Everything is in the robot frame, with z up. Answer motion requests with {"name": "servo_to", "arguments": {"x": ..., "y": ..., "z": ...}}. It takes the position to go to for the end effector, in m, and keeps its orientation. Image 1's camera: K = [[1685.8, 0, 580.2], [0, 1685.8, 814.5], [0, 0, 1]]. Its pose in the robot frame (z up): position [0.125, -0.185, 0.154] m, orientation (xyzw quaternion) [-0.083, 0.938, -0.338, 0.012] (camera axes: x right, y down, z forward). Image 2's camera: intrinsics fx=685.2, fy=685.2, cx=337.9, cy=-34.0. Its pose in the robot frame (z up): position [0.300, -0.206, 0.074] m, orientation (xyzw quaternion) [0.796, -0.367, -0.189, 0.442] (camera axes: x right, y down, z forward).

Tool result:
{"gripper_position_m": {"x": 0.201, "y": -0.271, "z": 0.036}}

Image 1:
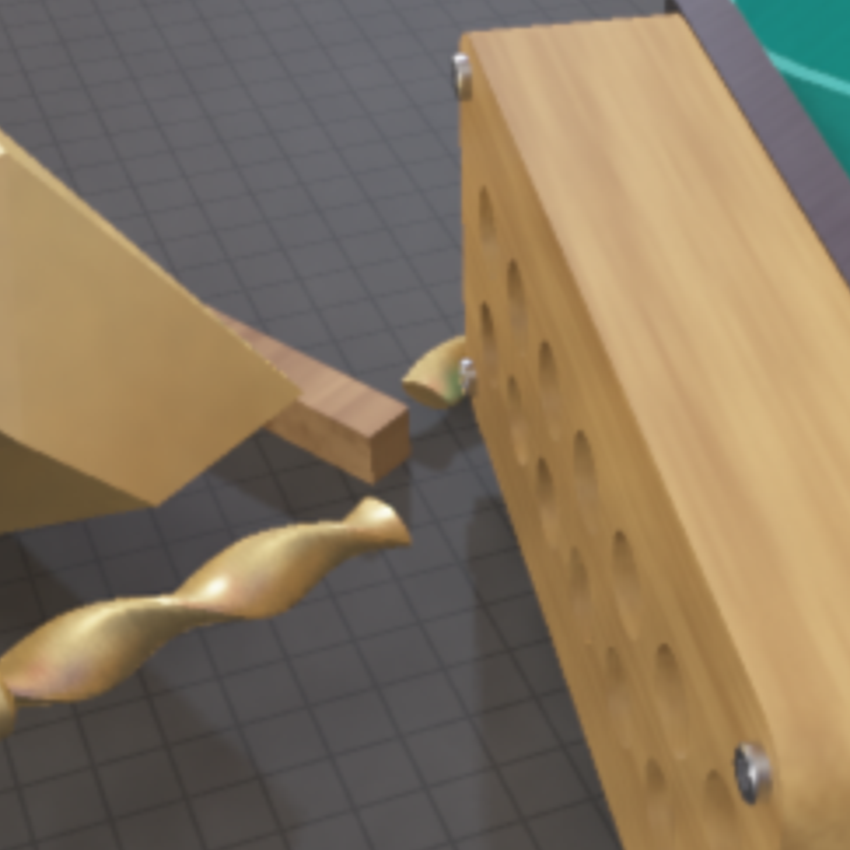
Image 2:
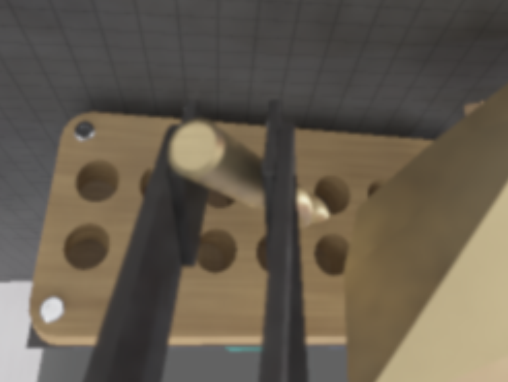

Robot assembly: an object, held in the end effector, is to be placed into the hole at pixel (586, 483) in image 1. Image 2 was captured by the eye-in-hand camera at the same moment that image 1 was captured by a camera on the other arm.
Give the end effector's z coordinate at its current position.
0.036 m
